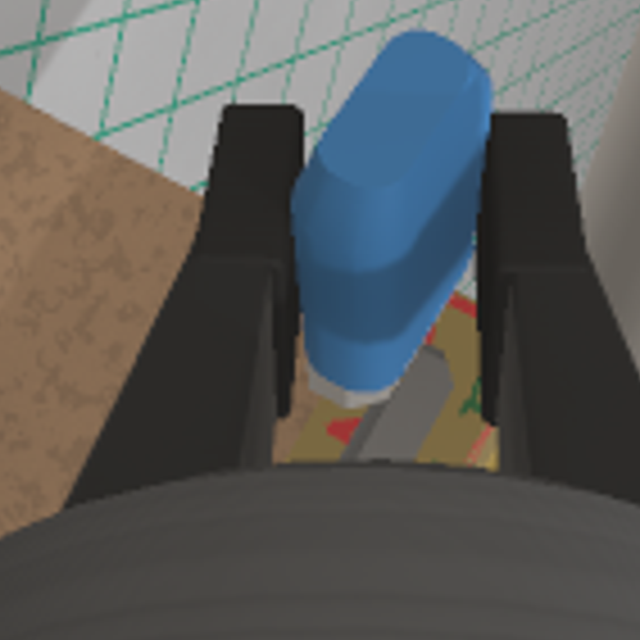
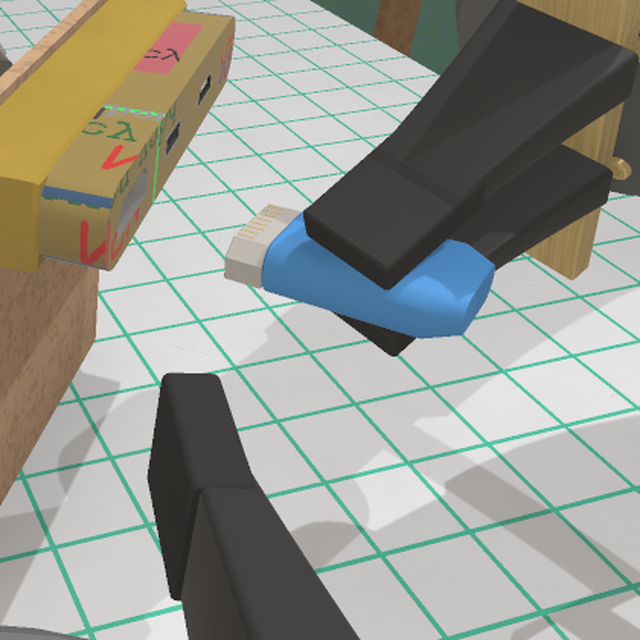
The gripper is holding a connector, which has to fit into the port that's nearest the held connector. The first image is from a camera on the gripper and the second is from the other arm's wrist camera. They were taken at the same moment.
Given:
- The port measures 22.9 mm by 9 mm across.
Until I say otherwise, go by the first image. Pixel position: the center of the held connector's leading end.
(389, 329)
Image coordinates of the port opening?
(396, 422)
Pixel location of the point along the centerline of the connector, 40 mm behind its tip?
(395, 138)
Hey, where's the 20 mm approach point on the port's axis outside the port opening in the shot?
(367, 393)
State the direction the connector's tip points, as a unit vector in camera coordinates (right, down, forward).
[-0.03, 0.61, 0.79]
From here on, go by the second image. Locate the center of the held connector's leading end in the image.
(249, 236)
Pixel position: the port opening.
(133, 199)
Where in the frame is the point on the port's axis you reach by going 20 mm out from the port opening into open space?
(222, 216)
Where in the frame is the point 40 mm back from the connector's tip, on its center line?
(449, 291)
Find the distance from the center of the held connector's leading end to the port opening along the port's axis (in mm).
27.2 mm
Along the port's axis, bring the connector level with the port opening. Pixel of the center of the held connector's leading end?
(124, 212)
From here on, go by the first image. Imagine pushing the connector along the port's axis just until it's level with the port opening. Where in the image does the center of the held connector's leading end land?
(426, 378)
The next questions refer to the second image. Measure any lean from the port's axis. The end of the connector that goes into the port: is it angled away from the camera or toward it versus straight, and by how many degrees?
Away from the camera, 15°
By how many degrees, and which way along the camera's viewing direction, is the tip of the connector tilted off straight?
15° away from the camera
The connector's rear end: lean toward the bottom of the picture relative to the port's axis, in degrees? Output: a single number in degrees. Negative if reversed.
4
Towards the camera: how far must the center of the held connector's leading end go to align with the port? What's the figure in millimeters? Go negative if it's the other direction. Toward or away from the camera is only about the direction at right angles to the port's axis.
-6.4
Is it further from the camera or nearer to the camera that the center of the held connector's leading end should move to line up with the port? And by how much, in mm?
Further, 6.4 mm
